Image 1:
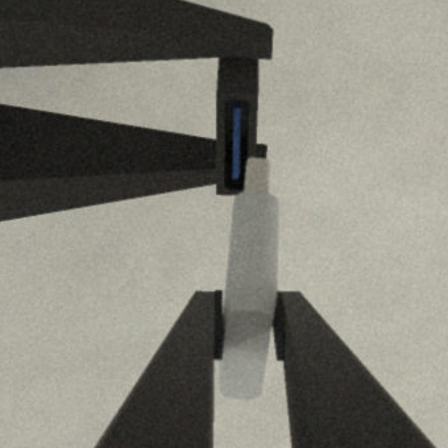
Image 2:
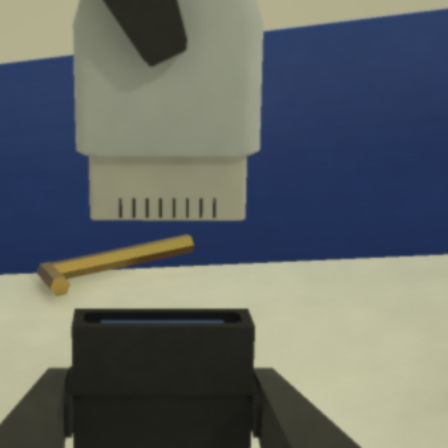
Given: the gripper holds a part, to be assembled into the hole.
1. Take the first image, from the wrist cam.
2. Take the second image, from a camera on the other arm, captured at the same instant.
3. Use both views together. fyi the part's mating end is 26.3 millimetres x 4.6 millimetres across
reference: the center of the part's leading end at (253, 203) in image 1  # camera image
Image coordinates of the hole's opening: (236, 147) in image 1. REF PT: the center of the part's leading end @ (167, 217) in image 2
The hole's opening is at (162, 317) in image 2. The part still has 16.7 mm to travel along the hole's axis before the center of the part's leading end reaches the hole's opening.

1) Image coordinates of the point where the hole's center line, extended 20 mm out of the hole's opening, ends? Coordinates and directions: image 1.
(234, 211)
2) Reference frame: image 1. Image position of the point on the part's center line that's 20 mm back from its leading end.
(249, 277)
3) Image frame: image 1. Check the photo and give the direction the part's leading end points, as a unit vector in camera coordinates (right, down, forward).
[0.07, -0.66, 0.74]
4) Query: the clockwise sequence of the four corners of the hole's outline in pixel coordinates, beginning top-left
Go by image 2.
(84, 311), (239, 311), (243, 322), (82, 322)
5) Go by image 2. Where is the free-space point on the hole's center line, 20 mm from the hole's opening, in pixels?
(163, 203)
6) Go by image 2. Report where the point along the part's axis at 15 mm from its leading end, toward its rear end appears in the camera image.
(167, 130)
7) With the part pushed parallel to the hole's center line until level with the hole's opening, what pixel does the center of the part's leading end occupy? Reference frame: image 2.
(166, 309)
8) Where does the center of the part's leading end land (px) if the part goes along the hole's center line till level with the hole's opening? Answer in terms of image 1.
(254, 150)
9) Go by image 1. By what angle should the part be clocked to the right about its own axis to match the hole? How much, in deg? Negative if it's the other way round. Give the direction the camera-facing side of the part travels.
-3.0
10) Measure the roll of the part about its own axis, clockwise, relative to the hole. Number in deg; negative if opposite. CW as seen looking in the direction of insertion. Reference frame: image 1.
3.0
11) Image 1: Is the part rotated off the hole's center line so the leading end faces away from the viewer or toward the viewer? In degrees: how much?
0.7 deg away
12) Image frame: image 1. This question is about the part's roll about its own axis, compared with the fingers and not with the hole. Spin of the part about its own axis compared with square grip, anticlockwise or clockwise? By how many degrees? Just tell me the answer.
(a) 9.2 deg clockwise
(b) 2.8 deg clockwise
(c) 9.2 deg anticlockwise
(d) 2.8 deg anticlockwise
b
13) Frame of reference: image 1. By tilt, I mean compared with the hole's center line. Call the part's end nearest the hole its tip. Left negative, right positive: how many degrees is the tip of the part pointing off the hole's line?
1.9°
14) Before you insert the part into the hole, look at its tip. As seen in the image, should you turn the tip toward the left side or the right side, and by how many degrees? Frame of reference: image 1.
The left side, 1.9 degrees
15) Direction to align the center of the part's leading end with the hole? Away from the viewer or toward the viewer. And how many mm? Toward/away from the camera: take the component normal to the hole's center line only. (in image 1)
0.9 mm toward
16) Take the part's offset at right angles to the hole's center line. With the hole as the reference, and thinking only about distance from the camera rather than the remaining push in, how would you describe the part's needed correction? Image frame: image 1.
Closer to the camera
